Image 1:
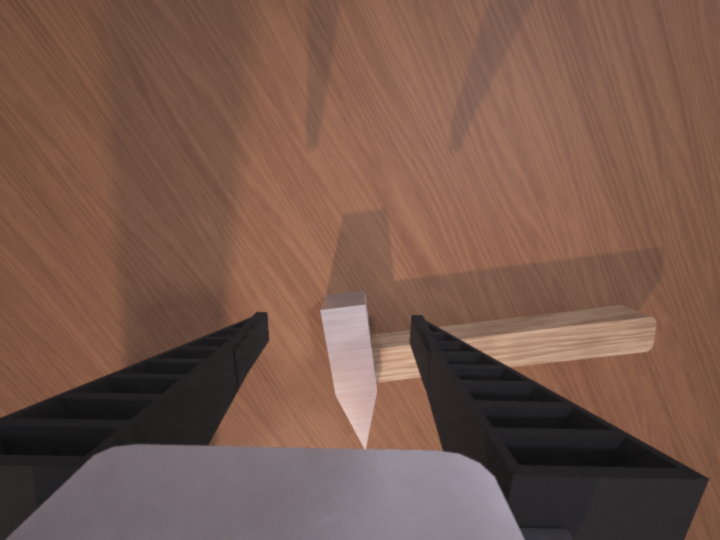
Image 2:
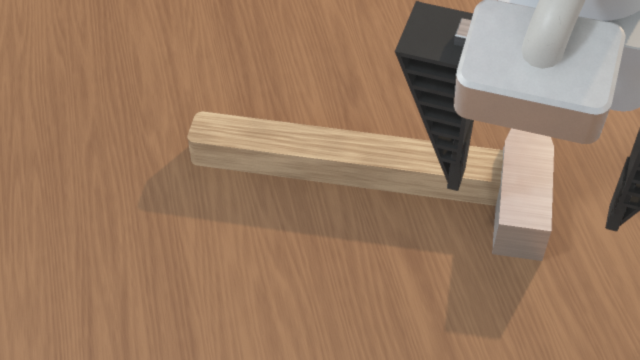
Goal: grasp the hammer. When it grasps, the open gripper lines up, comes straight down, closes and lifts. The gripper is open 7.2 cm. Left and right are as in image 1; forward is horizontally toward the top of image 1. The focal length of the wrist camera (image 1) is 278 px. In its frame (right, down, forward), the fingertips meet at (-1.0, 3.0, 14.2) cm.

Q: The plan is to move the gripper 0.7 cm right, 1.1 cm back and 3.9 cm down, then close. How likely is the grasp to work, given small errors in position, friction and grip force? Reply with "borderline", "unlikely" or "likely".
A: likely

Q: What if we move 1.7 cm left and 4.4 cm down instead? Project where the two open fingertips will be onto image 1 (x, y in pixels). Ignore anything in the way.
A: (264, 297) and (372, 299)

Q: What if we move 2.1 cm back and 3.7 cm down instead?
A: (289, 331) and (399, 334)

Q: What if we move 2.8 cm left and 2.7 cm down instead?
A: (236, 306) and (356, 309)
